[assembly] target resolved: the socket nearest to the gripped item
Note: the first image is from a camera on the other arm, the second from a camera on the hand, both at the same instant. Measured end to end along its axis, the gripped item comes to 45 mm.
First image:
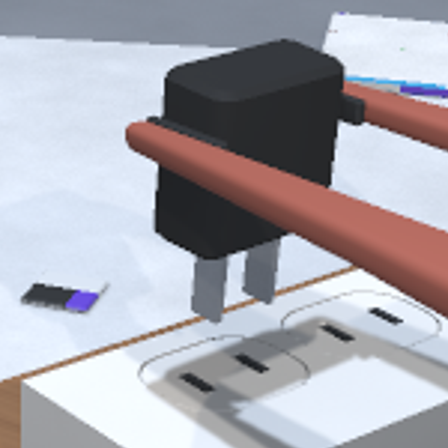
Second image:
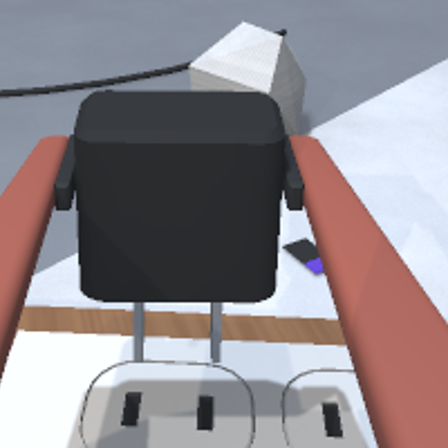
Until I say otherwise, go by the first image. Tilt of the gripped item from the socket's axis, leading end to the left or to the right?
Left
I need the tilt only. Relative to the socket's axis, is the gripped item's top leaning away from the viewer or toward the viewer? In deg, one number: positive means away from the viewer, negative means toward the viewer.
-1
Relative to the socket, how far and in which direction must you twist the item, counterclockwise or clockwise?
Twist it 4° clockwise.
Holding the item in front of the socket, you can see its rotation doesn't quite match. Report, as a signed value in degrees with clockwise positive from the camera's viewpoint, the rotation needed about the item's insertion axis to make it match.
+4 degrees
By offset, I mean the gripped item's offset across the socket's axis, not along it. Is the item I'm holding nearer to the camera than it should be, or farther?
It's farther than it should be.
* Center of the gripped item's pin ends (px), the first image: [232, 307]
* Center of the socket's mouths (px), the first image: [224, 372]
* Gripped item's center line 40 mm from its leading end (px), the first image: [254, 90]
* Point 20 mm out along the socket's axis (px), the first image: [231, 269]
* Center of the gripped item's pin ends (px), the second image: [177, 350]
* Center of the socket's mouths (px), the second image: [168, 410]
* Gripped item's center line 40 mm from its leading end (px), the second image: [179, 137]
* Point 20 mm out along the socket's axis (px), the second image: [168, 312]
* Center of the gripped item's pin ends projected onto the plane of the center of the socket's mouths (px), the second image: [176, 408]
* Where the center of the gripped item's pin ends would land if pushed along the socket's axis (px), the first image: [228, 369]
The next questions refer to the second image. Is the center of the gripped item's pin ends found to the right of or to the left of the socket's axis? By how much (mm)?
Right, 1.4 mm
